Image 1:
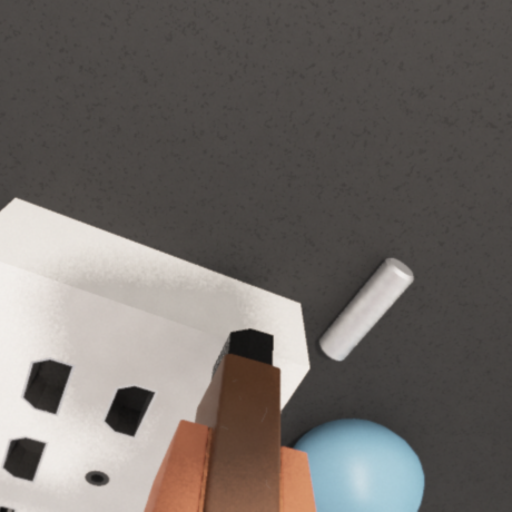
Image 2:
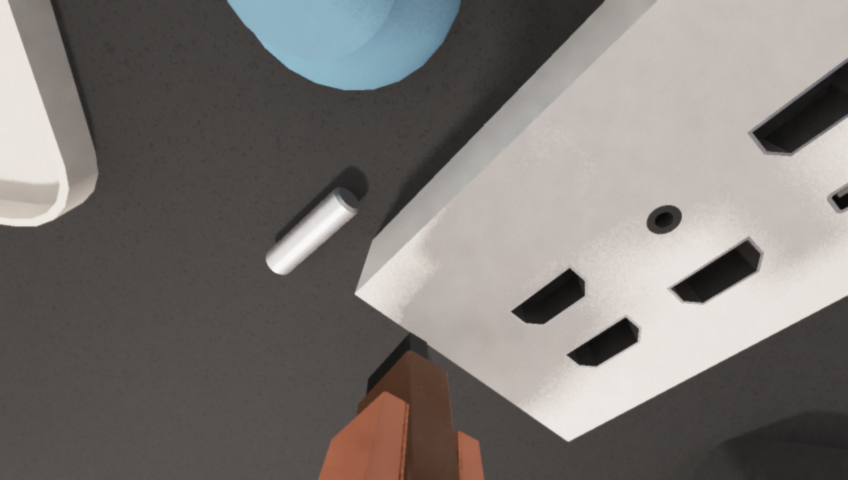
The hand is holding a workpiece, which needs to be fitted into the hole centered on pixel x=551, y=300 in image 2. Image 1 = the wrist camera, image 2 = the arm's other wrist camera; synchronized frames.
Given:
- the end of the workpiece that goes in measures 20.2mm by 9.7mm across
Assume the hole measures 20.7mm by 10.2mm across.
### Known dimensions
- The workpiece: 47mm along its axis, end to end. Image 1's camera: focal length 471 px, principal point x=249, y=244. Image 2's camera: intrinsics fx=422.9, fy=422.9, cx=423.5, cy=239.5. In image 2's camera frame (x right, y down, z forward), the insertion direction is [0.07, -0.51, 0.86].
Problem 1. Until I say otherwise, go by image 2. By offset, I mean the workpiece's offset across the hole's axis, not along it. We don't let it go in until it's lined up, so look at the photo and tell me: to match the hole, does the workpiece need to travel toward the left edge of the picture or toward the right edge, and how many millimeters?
Toward the right edge, 42 mm
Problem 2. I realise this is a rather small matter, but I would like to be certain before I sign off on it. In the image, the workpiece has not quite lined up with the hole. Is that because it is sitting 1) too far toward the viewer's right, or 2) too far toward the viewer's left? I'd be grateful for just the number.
2
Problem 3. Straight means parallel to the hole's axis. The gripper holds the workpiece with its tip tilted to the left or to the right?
The tip is tilted to the left.
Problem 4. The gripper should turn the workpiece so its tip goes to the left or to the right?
So the tip goes to the right.
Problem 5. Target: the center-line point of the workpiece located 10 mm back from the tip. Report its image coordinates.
x=401, y=388
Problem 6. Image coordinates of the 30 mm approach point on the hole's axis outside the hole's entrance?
x=578, y=390
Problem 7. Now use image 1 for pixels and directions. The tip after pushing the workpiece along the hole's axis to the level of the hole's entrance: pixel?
x=241, y=331
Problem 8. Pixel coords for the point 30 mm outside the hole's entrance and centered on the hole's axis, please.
x=98, y=511
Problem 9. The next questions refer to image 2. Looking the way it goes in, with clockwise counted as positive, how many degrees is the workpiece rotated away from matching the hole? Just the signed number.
-3.6
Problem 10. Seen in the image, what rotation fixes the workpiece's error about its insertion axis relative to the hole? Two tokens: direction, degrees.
clockwise 3.6
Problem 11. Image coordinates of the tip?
x=402, y=363
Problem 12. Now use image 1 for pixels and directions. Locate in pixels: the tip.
x=240, y=354
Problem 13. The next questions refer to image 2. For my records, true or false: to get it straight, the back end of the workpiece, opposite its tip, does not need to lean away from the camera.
False
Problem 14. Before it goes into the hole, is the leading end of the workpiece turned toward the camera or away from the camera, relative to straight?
away
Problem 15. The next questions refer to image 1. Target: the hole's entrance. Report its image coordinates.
x=127, y=410
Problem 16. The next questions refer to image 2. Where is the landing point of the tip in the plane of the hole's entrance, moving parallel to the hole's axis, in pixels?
x=405, y=341
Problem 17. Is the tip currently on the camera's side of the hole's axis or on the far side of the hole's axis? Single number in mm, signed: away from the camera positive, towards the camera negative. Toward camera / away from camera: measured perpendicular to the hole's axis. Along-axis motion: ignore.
14
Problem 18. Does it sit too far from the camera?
Yes.
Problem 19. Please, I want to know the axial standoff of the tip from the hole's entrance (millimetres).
8 mm
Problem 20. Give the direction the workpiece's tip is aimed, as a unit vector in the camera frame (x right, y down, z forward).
[-0.03, -0.40, 0.91]
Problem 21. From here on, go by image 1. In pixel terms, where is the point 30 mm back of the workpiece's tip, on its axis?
x=228, y=476
